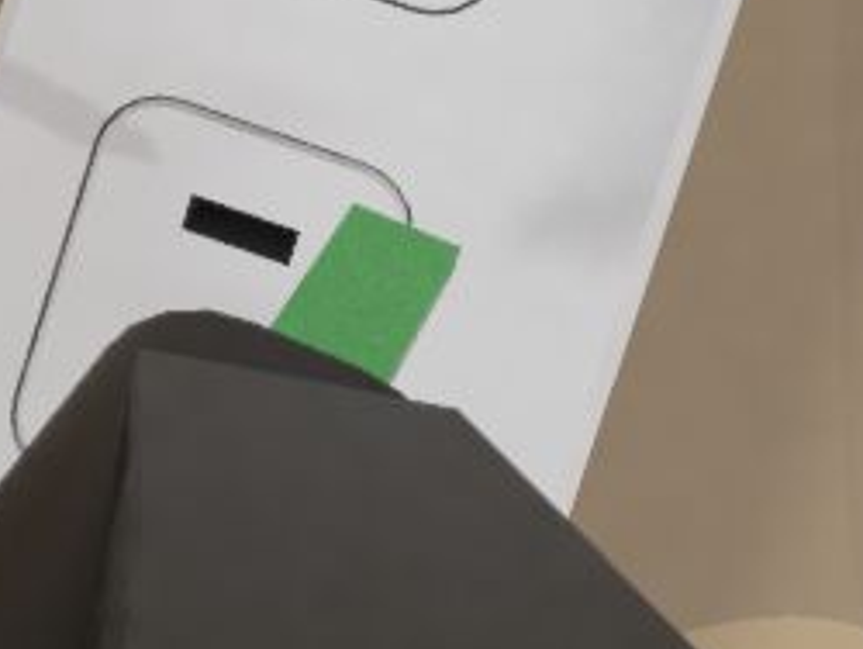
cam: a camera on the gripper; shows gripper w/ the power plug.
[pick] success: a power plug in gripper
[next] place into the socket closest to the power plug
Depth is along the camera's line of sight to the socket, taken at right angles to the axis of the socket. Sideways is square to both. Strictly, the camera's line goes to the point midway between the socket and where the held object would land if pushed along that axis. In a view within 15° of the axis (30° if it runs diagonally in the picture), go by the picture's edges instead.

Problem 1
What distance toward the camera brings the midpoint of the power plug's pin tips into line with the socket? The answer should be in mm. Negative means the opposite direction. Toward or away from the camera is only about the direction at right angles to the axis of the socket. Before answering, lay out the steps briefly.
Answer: Tip at [377, 326], socket at [209, 325]
Gap along the axis ≈ 14.0 mm
Pushed straight in, it lands at [393, 266]
Its miss has a component of 128.6 px toward the camera
Scale that way ≈ 15.89 px/mm
Offset = 128.6 / 15.89 = 8.1 mm
Answer: -8.1

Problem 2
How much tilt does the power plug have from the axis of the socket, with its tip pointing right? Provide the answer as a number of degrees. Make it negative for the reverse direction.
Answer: 7

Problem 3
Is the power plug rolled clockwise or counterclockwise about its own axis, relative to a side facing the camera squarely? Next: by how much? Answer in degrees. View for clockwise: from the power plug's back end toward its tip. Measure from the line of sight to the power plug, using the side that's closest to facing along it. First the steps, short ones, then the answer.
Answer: Across its tip, its midline runs from [325, 304] to [430, 349]
Square to the camera, that would run from [329, 295] to [426, 357]
So it's rolled about 11° counterclockwise
Answer: counterclockwise, 11°

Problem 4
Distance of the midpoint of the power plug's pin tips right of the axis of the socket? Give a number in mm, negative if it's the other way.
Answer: 9.1

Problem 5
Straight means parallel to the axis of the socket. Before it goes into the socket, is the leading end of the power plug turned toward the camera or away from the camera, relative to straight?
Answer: toward

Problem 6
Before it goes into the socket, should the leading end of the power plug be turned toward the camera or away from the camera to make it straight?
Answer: away
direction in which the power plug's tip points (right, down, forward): [0.35, -0.29, 0.89]
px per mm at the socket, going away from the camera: 15.8
